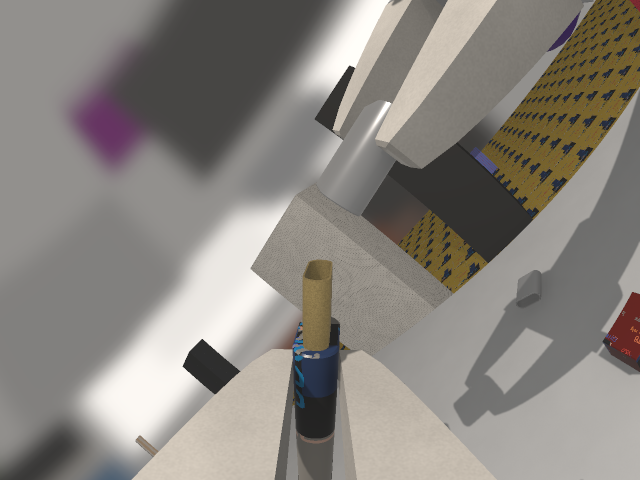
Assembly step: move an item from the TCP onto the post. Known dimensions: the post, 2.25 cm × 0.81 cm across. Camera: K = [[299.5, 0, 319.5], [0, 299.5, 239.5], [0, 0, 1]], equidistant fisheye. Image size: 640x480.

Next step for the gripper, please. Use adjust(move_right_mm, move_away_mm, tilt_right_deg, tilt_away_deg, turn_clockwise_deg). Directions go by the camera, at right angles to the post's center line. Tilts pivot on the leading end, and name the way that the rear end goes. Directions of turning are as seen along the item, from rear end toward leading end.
adjust(-4.8, -1.8, -31, 3, 11)
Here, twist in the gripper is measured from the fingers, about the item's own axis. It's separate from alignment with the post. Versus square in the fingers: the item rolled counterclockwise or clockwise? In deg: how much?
clockwise, 12°
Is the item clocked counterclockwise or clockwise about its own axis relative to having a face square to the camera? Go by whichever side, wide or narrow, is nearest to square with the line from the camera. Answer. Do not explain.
counterclockwise
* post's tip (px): (318, 269)
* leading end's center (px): (335, 199)
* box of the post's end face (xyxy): [302, 259, 332, 281]
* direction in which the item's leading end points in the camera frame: [-0.52, 0.82, 0.22]
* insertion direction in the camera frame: [-0.01, 0.98, 0.20]
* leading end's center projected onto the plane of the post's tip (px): (334, 267)
